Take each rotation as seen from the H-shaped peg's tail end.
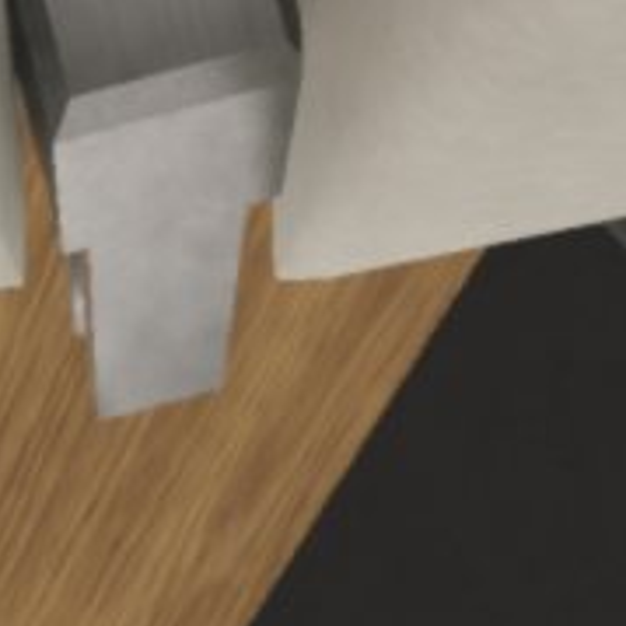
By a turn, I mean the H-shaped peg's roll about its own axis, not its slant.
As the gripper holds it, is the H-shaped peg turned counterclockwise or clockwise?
Counterclockwise
